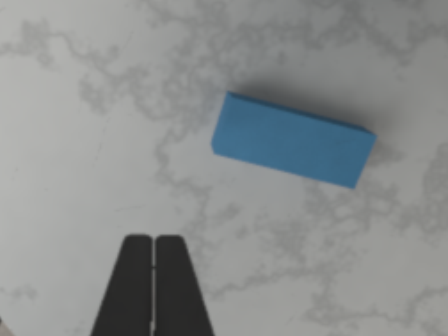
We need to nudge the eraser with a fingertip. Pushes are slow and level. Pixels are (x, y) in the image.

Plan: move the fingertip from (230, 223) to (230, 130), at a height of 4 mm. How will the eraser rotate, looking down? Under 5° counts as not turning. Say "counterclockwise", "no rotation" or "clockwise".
clockwise

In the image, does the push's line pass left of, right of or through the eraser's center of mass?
Left of it

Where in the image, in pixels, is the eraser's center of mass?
(290, 139)

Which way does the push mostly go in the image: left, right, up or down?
up
